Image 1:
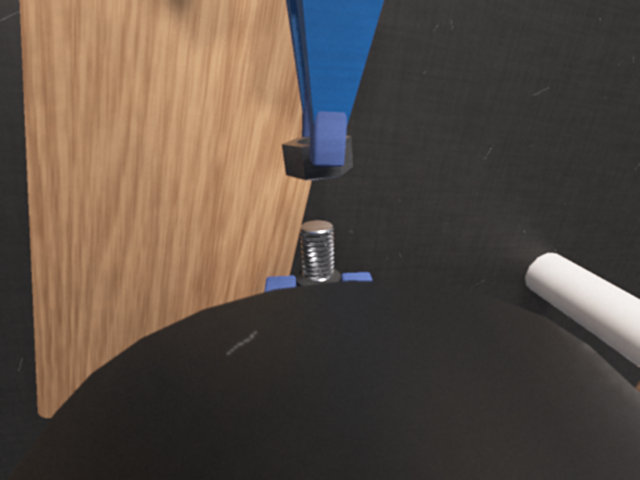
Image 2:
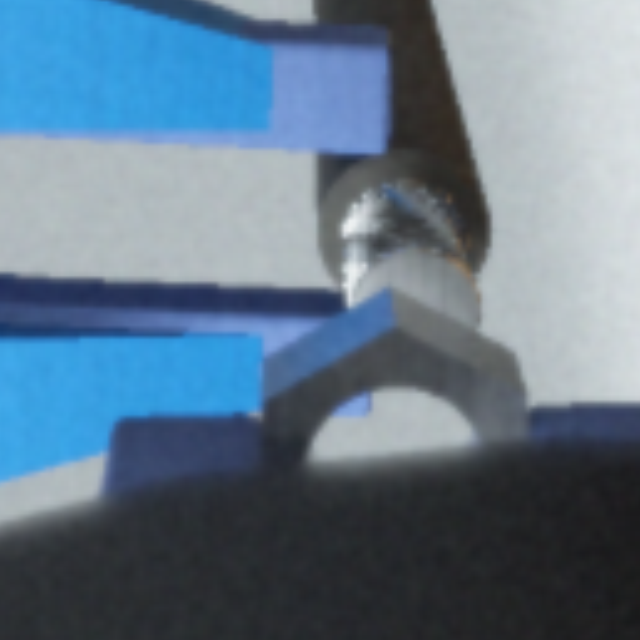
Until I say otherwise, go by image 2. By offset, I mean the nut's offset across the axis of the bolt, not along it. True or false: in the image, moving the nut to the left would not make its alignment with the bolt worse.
False
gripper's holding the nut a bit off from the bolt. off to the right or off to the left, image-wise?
to the left
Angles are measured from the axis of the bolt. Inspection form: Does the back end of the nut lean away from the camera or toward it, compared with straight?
The back end leans 4° toward the camera.
